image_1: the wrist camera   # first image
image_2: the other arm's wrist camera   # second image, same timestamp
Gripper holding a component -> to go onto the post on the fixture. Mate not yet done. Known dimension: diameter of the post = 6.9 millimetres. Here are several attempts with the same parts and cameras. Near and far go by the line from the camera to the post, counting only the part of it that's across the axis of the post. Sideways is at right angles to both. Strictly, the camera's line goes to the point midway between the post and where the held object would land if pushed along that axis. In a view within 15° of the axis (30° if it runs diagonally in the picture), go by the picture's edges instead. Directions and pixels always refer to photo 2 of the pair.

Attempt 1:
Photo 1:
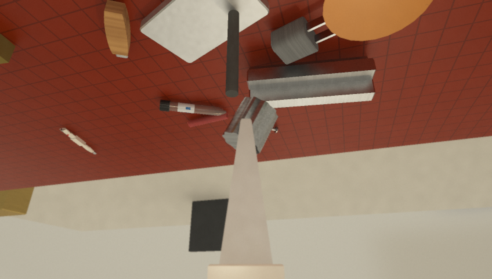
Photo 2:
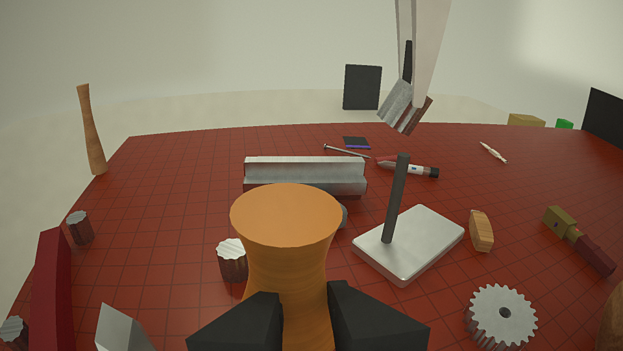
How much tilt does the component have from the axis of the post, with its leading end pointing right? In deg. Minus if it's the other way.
-25
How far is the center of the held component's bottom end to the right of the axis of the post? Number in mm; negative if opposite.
-8
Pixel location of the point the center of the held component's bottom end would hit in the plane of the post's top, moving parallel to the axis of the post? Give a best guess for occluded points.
(385,169)

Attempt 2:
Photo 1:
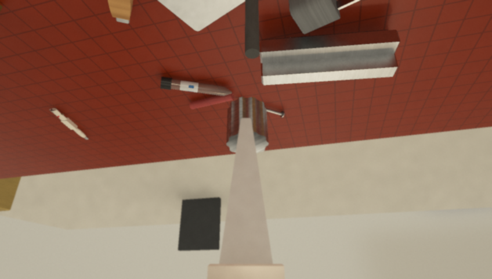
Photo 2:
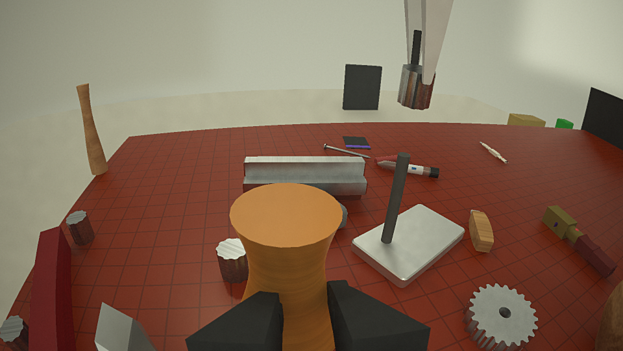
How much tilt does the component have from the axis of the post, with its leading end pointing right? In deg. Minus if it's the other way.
-3
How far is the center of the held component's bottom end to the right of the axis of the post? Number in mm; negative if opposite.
0
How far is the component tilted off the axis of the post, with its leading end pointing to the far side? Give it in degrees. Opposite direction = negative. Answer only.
+10
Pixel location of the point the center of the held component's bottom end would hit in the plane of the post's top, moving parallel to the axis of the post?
(405,150)

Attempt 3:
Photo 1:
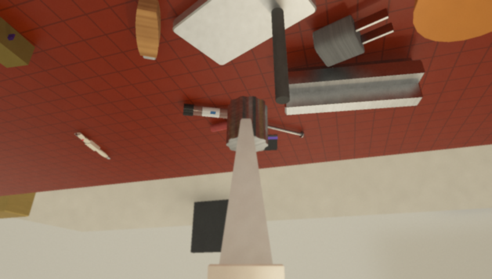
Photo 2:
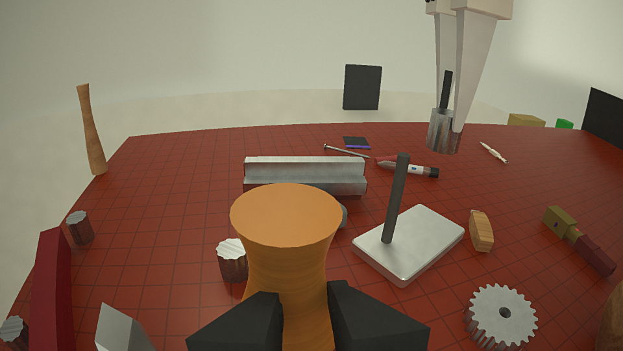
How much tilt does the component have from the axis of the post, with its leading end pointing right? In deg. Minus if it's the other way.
-1
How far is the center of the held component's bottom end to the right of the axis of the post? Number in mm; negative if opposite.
+19
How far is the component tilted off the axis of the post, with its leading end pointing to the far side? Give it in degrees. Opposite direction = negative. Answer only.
0
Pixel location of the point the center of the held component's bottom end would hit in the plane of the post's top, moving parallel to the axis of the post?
(437,163)

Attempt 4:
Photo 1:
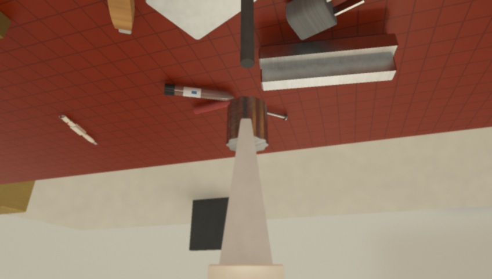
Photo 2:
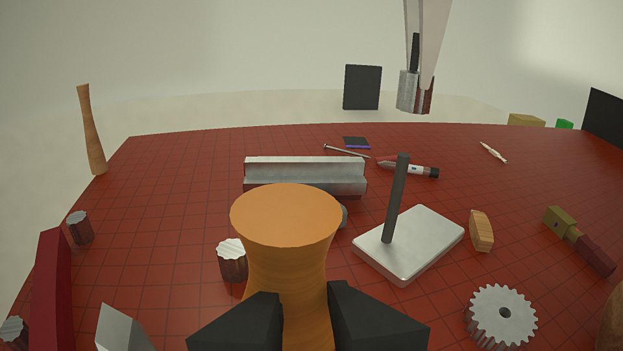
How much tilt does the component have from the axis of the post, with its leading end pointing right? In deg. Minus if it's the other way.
0
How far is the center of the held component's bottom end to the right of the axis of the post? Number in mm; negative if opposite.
+1
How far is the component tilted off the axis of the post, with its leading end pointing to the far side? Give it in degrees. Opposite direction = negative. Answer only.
0
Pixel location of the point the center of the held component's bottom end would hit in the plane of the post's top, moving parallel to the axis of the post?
(404,155)

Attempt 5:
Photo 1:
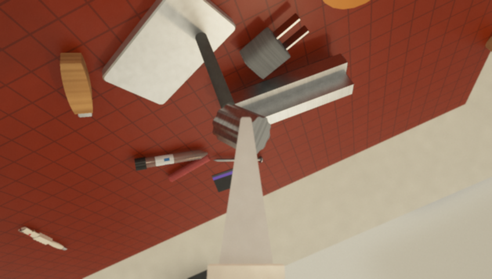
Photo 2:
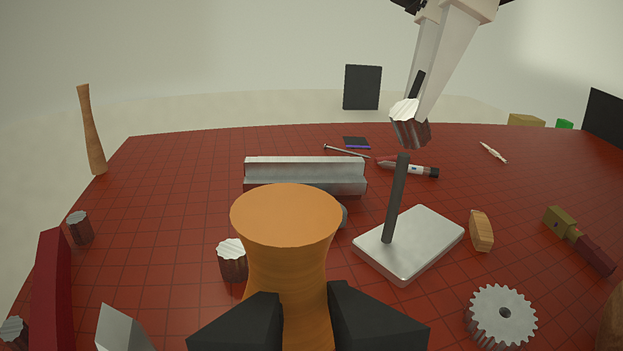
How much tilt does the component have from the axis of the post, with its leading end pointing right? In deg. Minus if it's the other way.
+22
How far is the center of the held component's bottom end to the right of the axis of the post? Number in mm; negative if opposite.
+4
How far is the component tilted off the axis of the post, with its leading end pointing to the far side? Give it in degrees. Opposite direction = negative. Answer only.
+26
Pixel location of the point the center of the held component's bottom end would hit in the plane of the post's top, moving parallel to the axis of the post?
(411,157)

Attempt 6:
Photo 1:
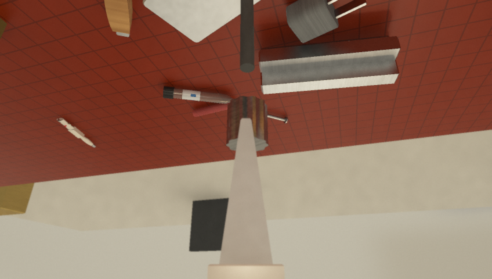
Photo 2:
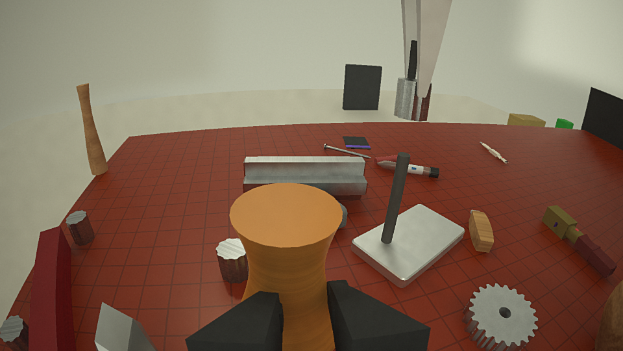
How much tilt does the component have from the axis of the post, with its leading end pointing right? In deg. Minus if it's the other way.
+1
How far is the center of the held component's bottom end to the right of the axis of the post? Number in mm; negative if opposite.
0
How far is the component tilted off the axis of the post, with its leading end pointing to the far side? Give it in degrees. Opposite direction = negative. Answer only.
-2
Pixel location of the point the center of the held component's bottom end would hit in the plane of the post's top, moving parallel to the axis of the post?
(404,154)
